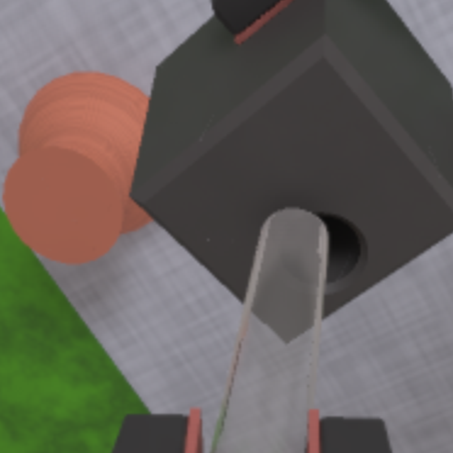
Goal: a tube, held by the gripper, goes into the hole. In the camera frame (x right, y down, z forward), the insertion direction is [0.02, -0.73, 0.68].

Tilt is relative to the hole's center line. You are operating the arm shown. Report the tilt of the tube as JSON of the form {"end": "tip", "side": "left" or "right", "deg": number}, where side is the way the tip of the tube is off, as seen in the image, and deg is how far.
{"end": "tip", "side": "right", "deg": 3}

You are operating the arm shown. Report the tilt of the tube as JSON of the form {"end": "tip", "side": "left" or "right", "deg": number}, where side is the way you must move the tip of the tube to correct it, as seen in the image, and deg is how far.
{"end": "tip", "side": "left", "deg": 3}
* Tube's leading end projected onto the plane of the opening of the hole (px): (294, 230)
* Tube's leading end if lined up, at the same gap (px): (320, 264)
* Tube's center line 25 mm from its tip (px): (283, 305)
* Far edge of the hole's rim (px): (319, 288)

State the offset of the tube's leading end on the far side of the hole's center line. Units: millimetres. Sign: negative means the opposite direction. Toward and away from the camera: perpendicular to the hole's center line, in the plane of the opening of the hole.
-5

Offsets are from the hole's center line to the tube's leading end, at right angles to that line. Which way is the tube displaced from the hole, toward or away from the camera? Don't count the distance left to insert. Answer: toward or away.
toward
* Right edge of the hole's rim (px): (360, 254)

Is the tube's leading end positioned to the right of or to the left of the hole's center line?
Left

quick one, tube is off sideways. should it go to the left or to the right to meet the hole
to the right
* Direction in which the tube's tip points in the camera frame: [0.07, -0.59, 0.81]

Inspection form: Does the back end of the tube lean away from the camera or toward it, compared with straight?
The back end leans 11° toward the camera.

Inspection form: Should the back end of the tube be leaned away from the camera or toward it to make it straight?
The back end should be leaned 11° away from the camera.
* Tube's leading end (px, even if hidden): (294, 239)
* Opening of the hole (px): (319, 254)
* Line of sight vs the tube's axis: 22°
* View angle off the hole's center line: 34°
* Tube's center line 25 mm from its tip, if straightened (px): (292, 333)
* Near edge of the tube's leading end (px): (294, 209)
